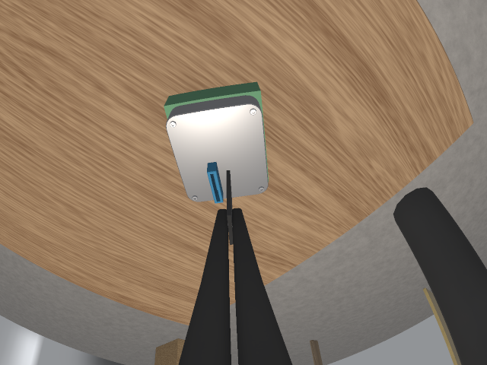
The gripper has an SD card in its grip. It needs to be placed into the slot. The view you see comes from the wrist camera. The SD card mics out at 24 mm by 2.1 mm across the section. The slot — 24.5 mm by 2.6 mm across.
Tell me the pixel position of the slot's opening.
(215, 188)
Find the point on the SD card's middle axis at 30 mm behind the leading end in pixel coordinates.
(230, 228)
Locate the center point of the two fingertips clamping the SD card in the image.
(230, 214)
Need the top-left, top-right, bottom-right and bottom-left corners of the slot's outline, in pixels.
(210, 174), (213, 173), (220, 201), (216, 201)
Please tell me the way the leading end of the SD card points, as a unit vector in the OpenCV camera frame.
[-0.05, -0.67, 0.74]
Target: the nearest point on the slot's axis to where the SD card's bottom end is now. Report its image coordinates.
(215, 209)
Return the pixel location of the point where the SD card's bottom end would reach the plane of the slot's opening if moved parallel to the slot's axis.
(228, 165)
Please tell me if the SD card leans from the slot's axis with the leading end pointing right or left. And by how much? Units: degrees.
Right, 1°
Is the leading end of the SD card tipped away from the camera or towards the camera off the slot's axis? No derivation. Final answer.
Towards
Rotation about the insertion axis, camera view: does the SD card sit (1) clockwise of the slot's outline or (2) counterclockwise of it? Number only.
1
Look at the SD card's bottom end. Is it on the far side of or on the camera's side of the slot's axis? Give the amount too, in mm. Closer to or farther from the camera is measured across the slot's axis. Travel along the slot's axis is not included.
Camera's side, 18.6 mm
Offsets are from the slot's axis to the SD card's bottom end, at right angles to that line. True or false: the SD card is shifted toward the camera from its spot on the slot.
True
